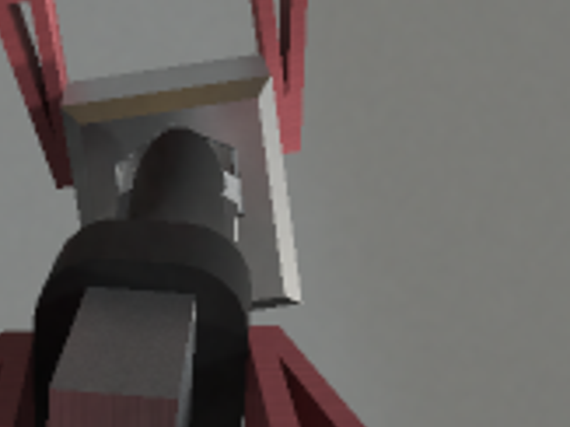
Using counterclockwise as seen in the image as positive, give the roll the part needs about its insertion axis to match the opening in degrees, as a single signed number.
11
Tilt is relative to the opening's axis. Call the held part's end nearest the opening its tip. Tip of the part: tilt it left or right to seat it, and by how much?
Left by 7°
